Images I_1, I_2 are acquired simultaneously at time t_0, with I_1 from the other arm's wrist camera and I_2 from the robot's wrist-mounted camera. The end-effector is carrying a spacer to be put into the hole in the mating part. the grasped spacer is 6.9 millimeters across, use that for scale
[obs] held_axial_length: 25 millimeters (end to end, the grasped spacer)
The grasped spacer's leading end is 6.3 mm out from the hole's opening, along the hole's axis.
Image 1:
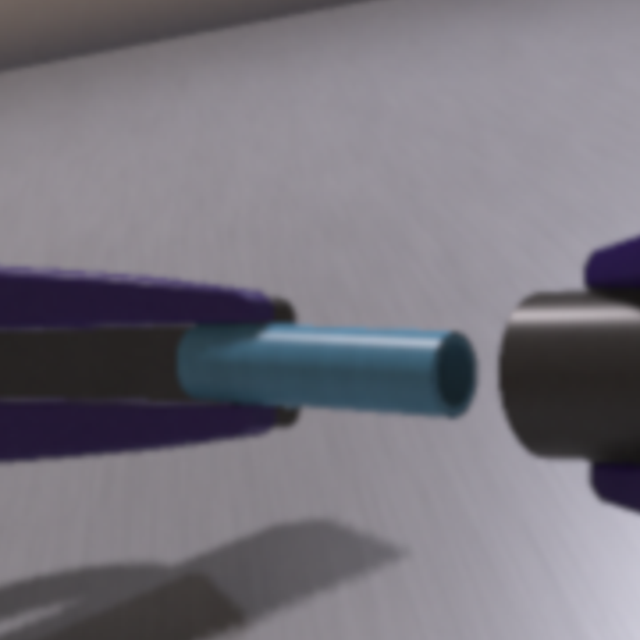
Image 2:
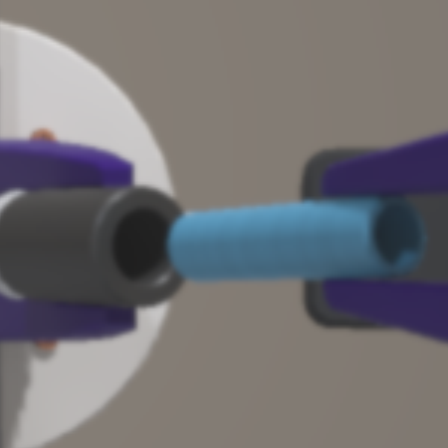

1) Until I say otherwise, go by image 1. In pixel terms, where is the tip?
(455, 375)

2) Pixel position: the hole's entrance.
(539, 375)

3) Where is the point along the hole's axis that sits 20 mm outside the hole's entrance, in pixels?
(322, 375)

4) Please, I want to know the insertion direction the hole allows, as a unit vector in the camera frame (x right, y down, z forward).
[0.65, -0.06, -0.76]

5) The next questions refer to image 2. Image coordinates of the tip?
(197, 247)

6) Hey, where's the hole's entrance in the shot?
(145, 246)

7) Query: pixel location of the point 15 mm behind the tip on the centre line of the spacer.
(306, 240)

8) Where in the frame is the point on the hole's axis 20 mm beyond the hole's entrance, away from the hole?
(280, 249)

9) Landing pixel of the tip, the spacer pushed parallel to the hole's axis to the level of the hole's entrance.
(158, 246)

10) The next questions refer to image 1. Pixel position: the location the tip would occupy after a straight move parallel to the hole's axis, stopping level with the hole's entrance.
(529, 375)

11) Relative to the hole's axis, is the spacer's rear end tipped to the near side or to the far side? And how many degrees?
Near side, 1°

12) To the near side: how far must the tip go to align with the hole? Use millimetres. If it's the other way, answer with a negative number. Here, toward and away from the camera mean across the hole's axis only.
-2

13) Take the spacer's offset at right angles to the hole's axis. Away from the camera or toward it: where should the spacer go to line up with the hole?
Away from it
